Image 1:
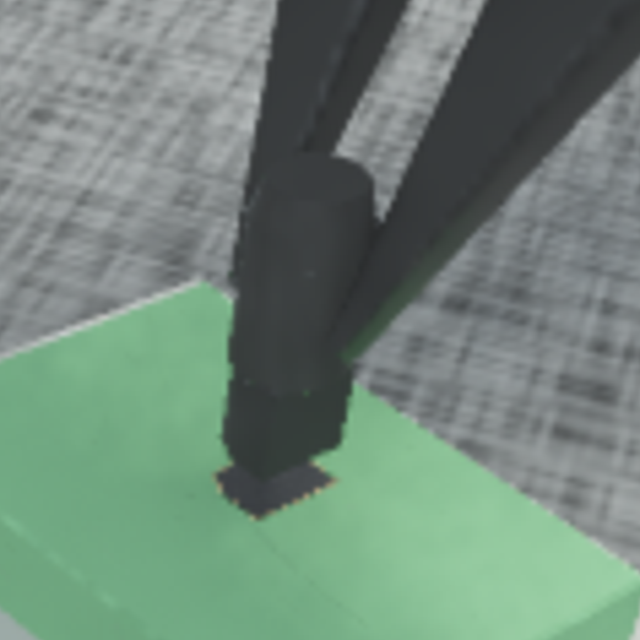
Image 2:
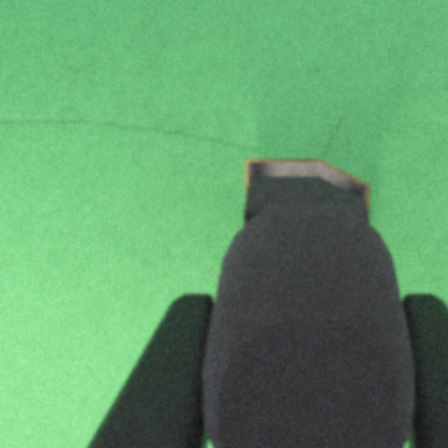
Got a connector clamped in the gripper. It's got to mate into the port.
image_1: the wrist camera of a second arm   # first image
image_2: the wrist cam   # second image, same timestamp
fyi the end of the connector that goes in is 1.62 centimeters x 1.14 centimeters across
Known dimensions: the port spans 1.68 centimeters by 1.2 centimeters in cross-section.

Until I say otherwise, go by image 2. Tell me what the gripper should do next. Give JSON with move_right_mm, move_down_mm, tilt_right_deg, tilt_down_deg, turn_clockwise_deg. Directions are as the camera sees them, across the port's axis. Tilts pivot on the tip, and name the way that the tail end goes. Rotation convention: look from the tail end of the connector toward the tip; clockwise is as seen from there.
{"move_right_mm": 0.0, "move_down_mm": 0.2, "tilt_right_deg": 0, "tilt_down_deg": 0, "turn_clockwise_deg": 0}
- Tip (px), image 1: (274,446)
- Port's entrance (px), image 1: (270,480)
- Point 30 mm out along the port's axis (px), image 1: (299,304)
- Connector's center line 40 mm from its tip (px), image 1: (315,200)
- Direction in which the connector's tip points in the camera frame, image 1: [-0.12, 0.74, 0.66]
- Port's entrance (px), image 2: (307,242)
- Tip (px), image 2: (307,256)
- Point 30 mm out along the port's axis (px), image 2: (307,335)
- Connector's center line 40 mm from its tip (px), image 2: (308,401)
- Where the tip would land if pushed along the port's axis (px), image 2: (307,240)
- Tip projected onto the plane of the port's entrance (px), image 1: (269,480)
